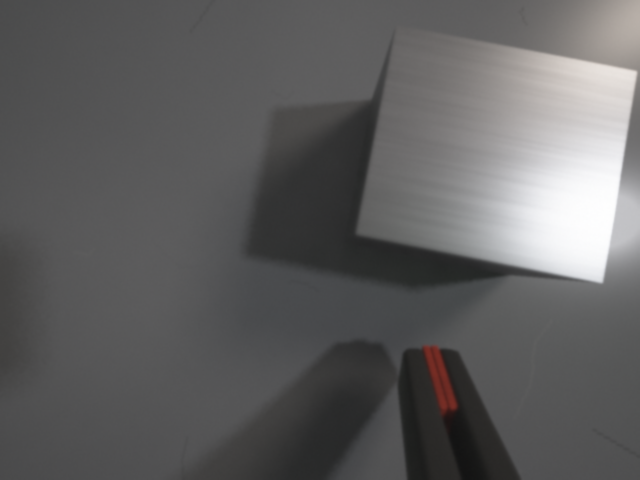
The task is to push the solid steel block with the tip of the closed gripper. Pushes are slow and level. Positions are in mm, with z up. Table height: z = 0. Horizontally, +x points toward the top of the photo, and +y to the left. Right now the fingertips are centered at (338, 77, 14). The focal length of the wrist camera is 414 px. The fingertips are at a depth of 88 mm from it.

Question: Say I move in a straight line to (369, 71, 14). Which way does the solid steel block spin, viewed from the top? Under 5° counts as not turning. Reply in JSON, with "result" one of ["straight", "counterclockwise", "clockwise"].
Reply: {"result": "straight"}
